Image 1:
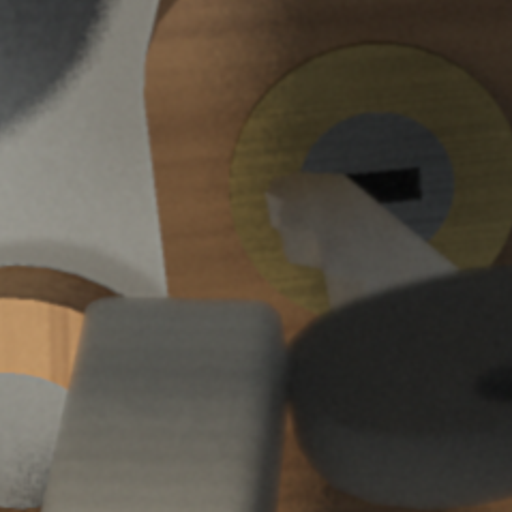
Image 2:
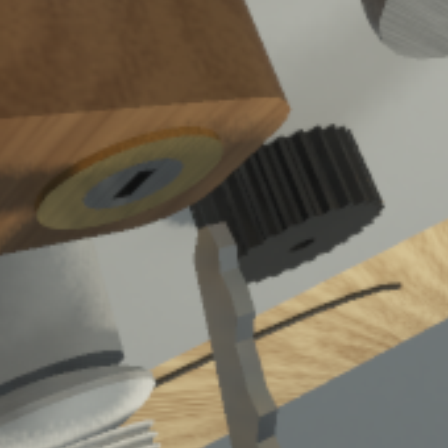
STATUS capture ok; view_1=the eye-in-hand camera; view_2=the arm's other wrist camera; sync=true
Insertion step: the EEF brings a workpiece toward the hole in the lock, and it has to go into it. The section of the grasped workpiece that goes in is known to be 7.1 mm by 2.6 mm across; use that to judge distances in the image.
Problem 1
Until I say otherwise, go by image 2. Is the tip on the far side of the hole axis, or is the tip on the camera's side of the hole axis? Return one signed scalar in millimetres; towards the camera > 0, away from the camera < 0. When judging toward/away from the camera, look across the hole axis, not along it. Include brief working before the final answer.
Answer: Image 2: tip at (211, 225), hole at (134, 183)
Image 1: tip at (289, 191), hole at (376, 187)
Let g be the gap along the axis, d the offset away from image 2's camera, and s the offset to the right in image 2
s ≈ 7.4 mm
In image 2 it looks 8.2 mm out along the axis: 0.94 g + 0.33 d - 0.01 s = 8.2
In image 1 it looks -6.4 mm across the axis (right is positive): 0.92 d - 0.38 s = -6.4
Solving: g = 10.2 mm, d = -3.9 mm
Answer: 3.9
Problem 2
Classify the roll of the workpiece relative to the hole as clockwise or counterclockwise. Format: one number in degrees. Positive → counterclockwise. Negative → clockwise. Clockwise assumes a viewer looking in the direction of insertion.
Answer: 4
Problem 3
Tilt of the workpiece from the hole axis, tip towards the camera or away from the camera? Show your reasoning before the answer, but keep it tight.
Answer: If it were straight, the workpiece would be seen about 75° from end-on
It's seen about 85° from end-on
Its tail end leans 85 - 75 = 10° away from the camera, so its tip points towards the camera
Answer: towards
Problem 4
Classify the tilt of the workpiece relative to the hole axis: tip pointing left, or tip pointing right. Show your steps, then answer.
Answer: Tip at (211, 225)
20 mm back along its center line: (249, 401)
If it were straight, that would be at (269, 392)
The difference has a component of 21.5 px left
At about 9.17 px/mm, that's 21.5 / 9.17 = 2.3 mm
Its tail end leans asin(2.3 / 20) = 7° that way, so its tip points right
Answer: right
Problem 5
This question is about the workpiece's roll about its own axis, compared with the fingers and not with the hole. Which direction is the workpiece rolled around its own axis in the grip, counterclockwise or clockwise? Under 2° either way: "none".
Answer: counterclockwise
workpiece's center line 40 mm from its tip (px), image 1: (499, 397)
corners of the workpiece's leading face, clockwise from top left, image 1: (272, 178), (299, 172), (305, 204), (278, 211)
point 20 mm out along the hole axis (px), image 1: (406, 273)
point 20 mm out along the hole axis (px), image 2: (181, 338)
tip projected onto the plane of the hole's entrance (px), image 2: (186, 152)
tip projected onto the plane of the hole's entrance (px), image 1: (283, 154)
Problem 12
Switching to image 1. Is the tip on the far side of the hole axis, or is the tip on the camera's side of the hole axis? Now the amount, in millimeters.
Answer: camera's side, 4.8 mm
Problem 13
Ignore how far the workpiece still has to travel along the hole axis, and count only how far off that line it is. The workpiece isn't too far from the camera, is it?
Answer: No, it isn't.
